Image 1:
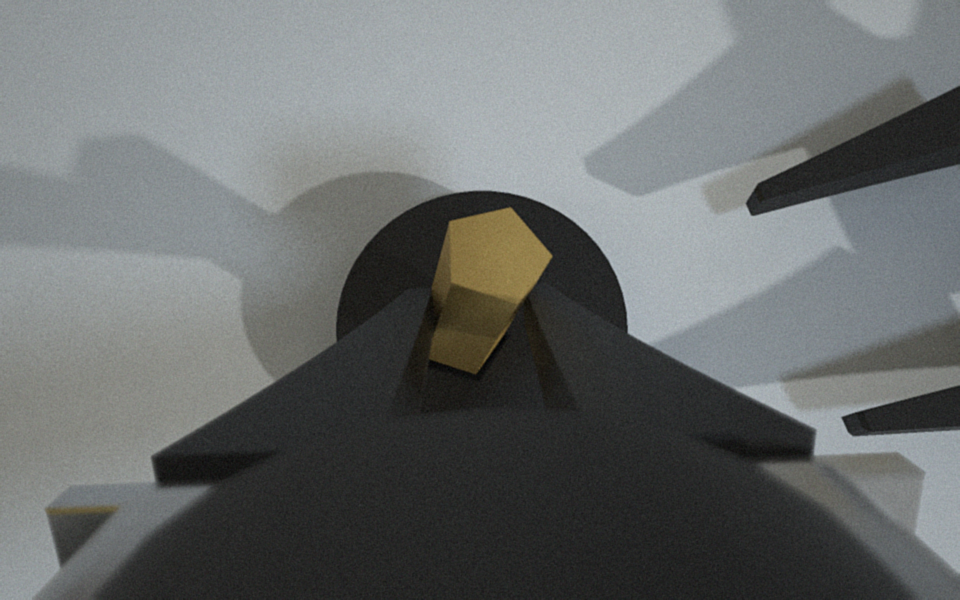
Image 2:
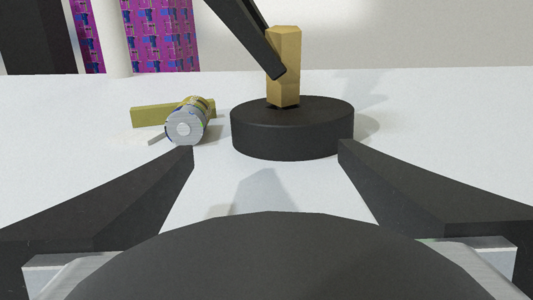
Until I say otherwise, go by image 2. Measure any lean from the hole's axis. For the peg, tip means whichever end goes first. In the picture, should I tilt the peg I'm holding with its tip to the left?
No
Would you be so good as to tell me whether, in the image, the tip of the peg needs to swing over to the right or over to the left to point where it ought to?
It needs to swing 2° over to the right.
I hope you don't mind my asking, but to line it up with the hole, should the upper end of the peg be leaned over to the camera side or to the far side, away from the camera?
Far side
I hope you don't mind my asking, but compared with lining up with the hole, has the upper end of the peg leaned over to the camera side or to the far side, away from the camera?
Camera side
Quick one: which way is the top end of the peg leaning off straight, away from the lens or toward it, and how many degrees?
Toward the lens, 12°
